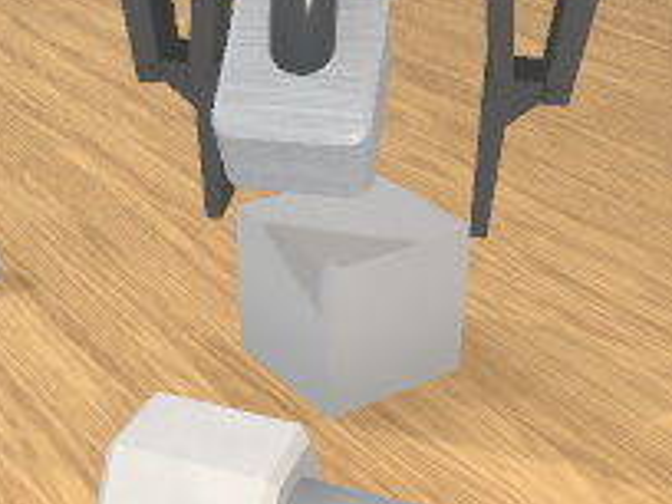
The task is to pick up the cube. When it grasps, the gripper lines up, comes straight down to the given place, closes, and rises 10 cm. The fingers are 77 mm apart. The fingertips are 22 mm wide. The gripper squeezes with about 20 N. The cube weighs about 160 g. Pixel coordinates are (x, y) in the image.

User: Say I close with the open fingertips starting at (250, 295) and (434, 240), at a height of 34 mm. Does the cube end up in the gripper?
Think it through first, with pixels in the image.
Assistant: Way in: clear.
The fingers overlap it by 22 mm from their tips.
Width at the pads: 55 mm
Once gripped, the pads press on it head-on.
Weight: about 160 g
Center of mass: (350, 289), 5 mm horizontally from the middle of where it's gripped
The pads can hold that.
Answer: Yes.
